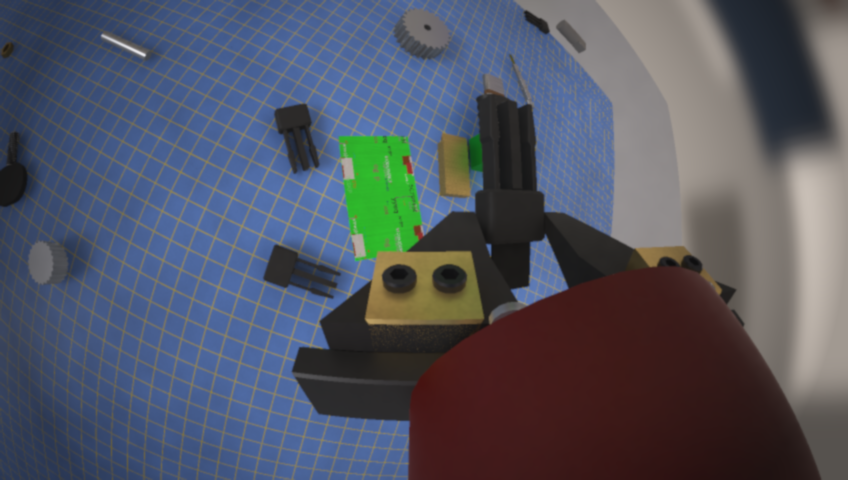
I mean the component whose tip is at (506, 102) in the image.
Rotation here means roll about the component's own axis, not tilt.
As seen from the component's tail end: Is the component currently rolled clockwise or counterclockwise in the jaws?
Clockwise

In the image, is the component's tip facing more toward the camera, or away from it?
Away
